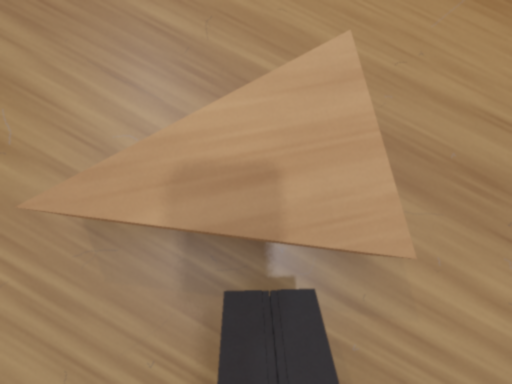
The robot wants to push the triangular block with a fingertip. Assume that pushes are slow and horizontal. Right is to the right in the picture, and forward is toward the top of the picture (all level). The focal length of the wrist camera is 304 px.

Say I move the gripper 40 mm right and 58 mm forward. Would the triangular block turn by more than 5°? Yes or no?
Yes
